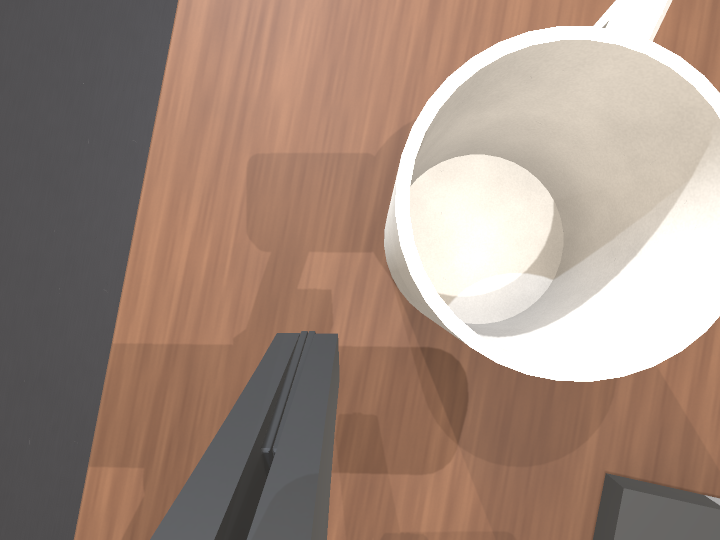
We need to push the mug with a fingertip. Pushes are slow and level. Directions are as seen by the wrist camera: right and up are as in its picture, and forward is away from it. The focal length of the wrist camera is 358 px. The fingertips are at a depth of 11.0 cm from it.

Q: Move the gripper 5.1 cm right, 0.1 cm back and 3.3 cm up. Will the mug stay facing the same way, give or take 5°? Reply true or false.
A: true
